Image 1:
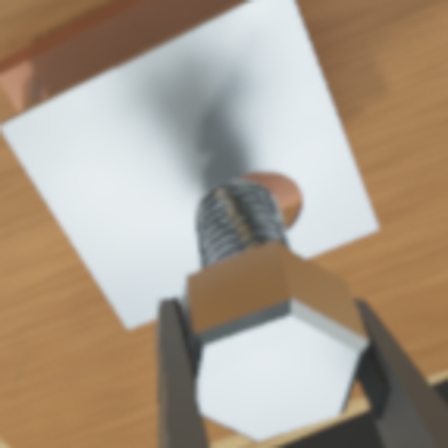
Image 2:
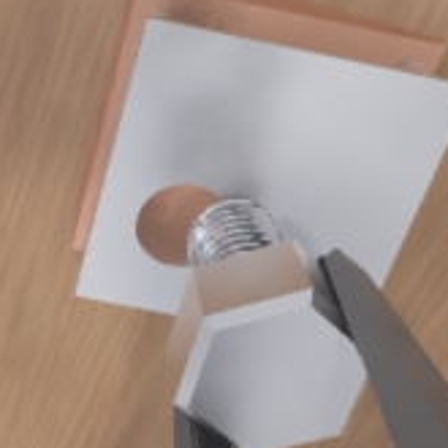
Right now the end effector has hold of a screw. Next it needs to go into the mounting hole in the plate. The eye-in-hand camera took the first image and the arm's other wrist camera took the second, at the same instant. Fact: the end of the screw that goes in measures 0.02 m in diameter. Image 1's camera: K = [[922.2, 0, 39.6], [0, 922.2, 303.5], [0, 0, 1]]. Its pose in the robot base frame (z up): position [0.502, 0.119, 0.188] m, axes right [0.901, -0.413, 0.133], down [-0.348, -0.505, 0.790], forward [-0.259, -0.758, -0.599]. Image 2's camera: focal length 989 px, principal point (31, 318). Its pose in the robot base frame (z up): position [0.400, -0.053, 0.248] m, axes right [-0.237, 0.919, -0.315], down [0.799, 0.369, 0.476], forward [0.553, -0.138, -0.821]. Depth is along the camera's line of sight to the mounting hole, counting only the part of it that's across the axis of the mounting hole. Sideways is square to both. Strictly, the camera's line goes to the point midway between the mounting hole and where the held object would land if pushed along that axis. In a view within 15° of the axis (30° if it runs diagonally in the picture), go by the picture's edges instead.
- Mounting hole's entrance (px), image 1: (259, 208)
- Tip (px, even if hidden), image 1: (235, 214)
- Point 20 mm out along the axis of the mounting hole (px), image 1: (276, 257)
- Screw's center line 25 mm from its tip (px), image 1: (250, 281)
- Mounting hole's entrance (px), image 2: (182, 226)
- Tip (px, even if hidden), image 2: (232, 239)
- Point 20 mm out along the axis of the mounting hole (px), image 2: (189, 270)
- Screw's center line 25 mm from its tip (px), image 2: (251, 296)
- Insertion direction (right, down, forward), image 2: [0.06, -0.55, 0.84]
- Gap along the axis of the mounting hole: 11.0 mm
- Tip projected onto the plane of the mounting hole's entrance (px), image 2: (227, 215)
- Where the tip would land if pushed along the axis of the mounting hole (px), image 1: (227, 188)
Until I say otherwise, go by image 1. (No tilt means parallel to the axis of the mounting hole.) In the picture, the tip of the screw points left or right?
right
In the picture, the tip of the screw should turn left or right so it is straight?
left
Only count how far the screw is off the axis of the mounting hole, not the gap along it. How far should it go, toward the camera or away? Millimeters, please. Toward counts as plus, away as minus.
-8.4 mm
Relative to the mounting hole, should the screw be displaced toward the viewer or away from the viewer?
Away from the viewer
